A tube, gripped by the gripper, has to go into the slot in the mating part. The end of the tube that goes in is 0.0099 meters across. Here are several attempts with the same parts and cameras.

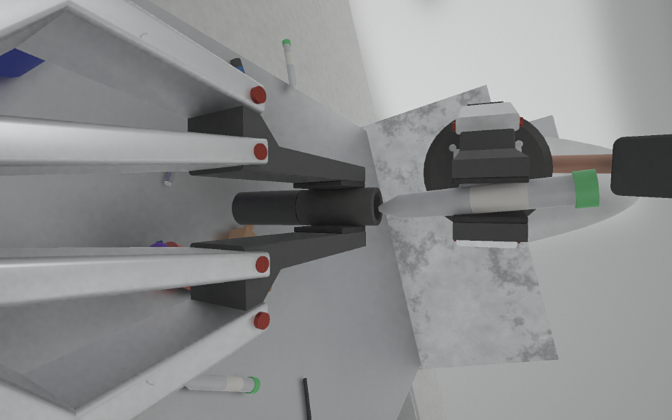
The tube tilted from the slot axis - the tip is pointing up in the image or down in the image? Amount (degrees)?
down, 5°
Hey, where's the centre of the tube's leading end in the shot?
x=379, y=208

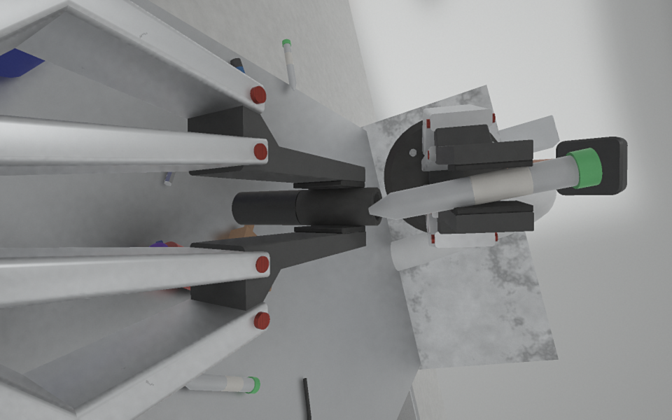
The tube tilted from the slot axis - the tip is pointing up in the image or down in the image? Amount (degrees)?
down, 11°
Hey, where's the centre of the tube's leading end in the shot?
x=369, y=211

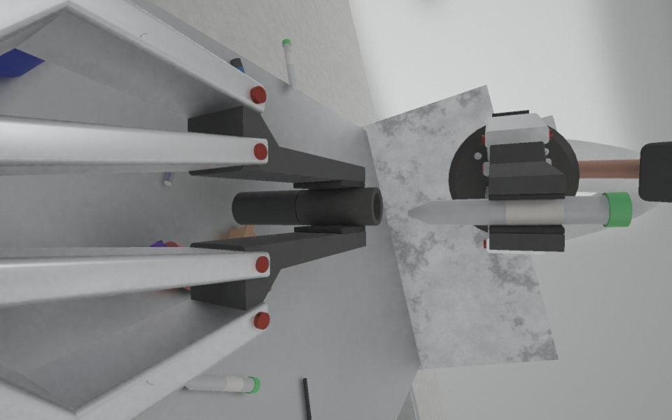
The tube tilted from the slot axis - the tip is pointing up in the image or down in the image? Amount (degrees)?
down, 1°
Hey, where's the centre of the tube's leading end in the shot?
x=408, y=213

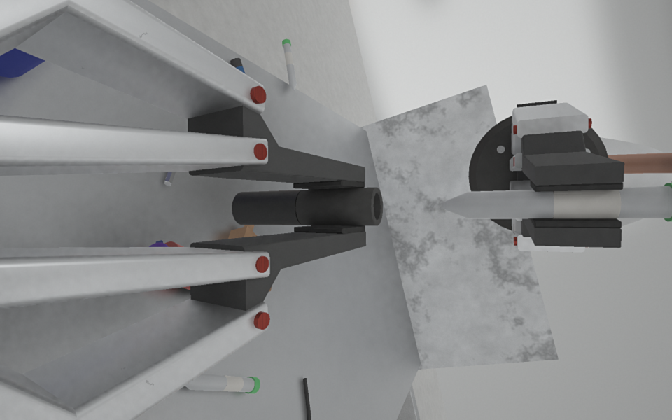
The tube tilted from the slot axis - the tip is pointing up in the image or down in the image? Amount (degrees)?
0°
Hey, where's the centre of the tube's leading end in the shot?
x=442, y=205

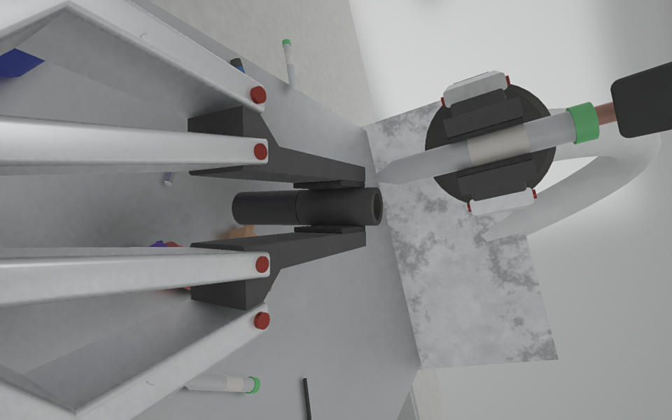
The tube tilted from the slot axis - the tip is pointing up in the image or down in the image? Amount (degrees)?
down, 12°
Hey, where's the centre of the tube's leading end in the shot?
x=374, y=178

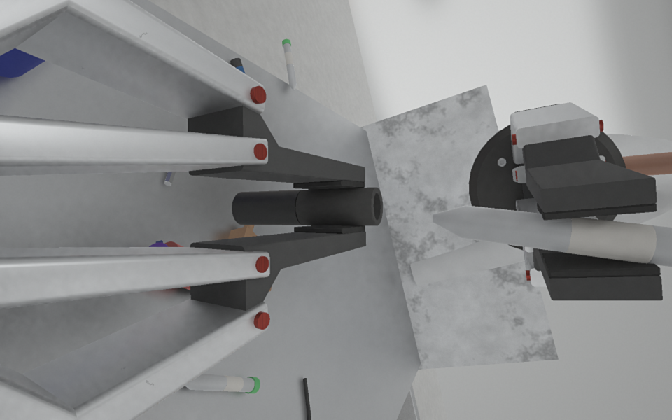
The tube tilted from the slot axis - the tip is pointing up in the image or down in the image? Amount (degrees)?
up, 7°
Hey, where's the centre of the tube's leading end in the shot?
x=433, y=218

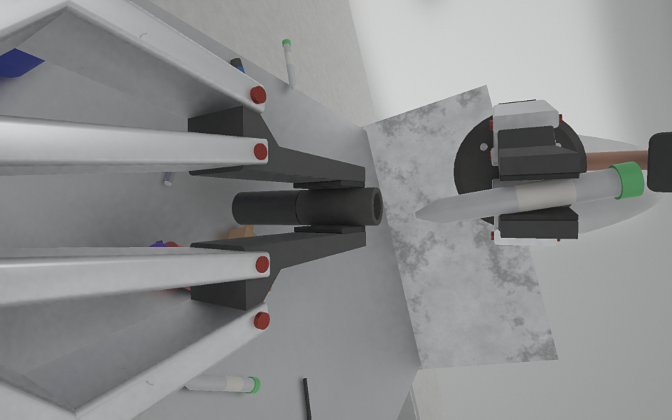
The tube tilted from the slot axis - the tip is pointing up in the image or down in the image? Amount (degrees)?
down, 9°
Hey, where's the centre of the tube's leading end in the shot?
x=415, y=215

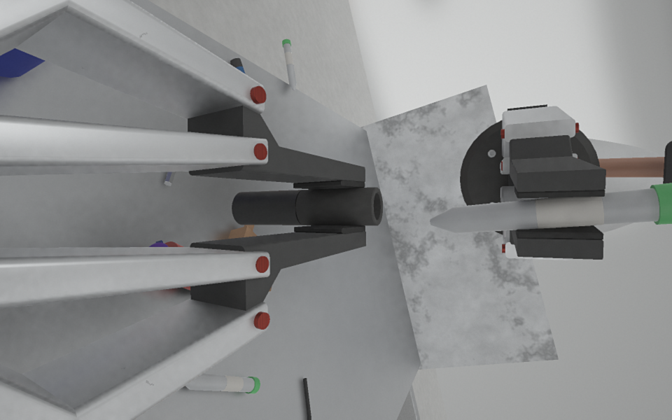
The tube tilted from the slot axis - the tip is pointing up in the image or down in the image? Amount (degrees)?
down, 5°
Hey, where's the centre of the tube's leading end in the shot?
x=430, y=222
